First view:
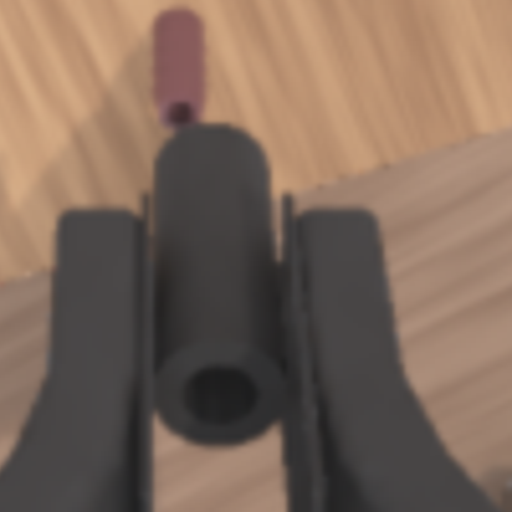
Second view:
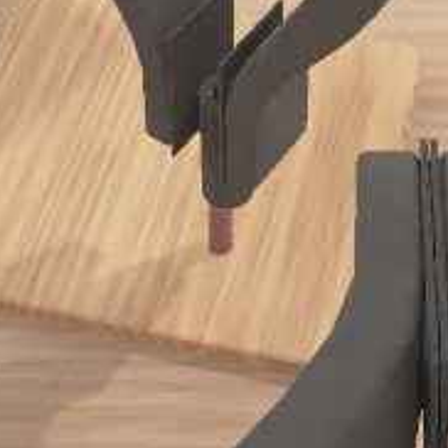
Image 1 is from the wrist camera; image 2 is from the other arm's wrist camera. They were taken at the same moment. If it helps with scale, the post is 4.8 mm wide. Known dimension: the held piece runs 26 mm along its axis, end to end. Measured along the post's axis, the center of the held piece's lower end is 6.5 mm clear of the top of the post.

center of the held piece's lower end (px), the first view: x=211, y=169
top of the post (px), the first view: x=180, y=113
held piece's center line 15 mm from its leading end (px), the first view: x=216, y=289
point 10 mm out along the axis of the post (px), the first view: x=182, y=185
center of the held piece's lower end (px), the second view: x=228, y=188
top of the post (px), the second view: x=220, y=201
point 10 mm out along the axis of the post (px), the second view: x=220, y=167
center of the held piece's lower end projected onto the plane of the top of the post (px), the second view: x=228, y=211
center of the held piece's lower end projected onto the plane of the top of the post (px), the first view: x=209, y=122
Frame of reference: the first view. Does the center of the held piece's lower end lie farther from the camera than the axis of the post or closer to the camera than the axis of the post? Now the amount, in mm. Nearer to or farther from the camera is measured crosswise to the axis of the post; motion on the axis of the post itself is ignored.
1.0 mm farther
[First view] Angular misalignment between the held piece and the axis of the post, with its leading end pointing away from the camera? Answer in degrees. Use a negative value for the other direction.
-0.2
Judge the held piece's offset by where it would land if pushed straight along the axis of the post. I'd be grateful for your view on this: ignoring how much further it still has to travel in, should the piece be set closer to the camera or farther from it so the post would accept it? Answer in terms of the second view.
farther
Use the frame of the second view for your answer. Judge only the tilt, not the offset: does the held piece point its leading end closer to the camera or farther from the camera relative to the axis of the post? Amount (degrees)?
0.1 degrees closer
